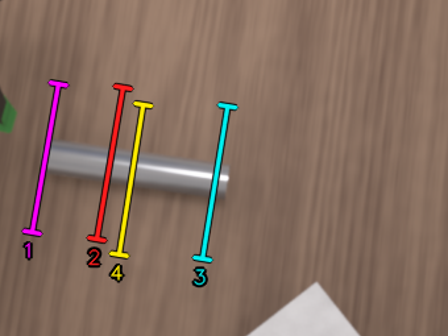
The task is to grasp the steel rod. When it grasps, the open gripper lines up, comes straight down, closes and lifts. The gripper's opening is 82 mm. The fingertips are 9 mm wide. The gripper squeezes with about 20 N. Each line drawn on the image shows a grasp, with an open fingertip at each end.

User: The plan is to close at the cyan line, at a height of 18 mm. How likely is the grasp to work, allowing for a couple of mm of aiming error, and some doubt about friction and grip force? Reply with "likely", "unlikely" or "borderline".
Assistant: unlikely
